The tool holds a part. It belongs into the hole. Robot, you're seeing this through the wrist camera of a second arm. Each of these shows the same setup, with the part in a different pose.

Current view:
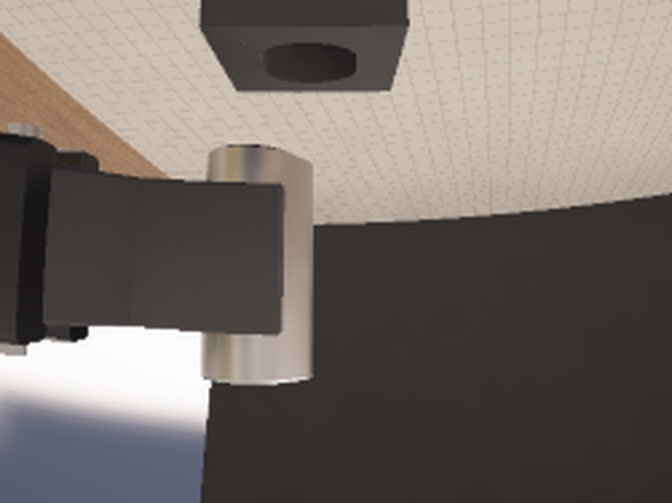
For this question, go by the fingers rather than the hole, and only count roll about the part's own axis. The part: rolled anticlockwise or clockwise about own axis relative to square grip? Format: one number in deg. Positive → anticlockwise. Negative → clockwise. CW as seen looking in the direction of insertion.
28

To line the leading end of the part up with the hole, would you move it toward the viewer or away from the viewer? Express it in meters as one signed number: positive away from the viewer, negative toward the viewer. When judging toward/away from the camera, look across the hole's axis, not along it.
-0.0006
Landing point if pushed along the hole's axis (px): (264,64)
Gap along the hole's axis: 0.0153 m

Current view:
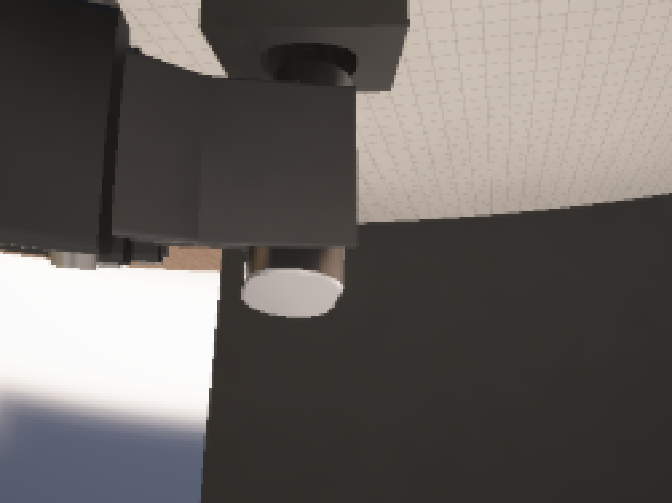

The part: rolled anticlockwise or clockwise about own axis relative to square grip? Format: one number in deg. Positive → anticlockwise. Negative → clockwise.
1

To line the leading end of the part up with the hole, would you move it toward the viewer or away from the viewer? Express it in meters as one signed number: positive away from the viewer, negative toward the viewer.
-0.0011
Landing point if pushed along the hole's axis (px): (308,66)
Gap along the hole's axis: 0.0047 m

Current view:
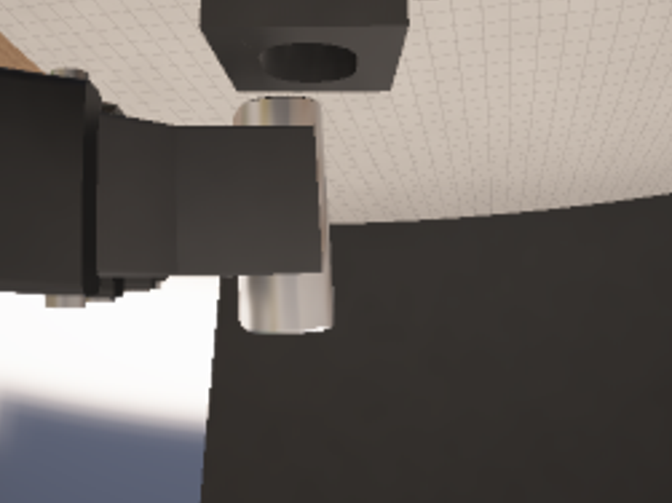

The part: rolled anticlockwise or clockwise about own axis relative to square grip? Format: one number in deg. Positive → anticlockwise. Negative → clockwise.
-9

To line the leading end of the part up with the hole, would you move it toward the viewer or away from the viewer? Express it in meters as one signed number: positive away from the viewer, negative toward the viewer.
-0.0002
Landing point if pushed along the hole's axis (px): (277,64)
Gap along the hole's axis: 0.0075 m

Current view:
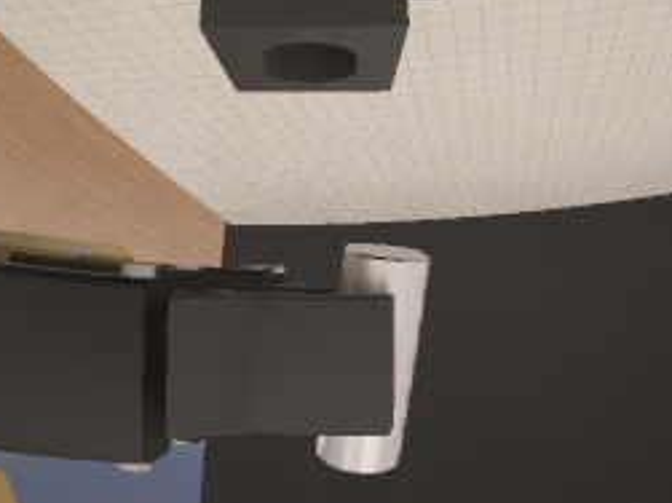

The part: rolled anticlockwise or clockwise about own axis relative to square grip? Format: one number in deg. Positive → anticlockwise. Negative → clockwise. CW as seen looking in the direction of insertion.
-11

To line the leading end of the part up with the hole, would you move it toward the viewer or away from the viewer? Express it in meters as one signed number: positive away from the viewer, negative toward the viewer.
-0.0027
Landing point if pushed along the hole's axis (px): (383,68)
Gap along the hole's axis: 0.0294 m
